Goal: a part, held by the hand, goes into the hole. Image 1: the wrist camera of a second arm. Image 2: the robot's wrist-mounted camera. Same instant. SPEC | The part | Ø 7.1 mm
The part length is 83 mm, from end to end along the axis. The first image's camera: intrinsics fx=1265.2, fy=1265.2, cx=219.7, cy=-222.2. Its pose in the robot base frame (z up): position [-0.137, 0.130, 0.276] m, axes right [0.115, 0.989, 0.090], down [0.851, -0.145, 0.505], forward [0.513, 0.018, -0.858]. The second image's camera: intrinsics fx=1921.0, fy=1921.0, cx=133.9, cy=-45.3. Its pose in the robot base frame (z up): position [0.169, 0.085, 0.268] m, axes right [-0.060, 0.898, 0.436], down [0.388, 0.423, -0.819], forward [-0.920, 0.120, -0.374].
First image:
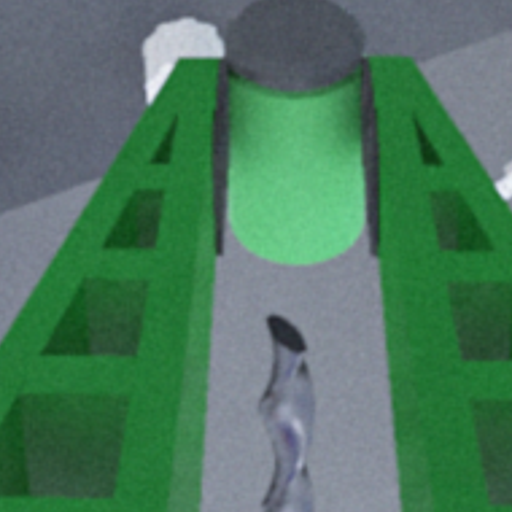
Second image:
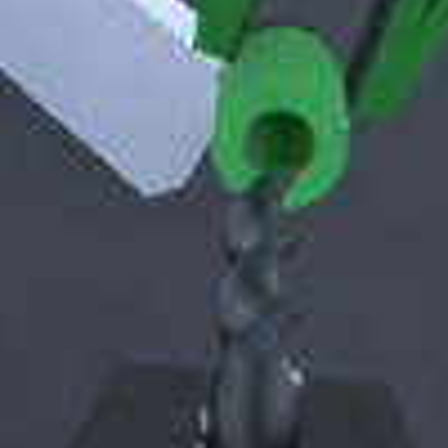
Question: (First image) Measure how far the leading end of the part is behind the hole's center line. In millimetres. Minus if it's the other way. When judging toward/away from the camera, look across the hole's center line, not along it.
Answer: -1
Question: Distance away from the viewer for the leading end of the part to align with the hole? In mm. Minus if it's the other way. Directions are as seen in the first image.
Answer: 1
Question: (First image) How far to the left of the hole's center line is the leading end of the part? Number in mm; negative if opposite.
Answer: 1
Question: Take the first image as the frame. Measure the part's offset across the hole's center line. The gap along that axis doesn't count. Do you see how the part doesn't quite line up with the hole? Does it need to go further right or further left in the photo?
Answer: It needs to go further right.
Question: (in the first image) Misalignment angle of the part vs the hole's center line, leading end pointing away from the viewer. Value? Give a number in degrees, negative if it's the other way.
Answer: 0.3
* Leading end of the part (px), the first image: (286, 333)
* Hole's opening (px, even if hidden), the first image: (296, 214)
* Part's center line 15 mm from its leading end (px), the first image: (286, 425)
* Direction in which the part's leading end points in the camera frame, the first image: [-0.03, -0.92, -0.39]
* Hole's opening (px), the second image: (279, 144)
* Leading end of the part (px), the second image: (267, 188)
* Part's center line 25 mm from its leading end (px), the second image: (260, 285)
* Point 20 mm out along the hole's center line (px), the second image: (276, 210)
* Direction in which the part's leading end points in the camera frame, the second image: [0.09, -0.23, 0.97]
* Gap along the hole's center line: 17 mm
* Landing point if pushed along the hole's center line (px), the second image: (269, 133)
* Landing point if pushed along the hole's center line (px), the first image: (284, 219)
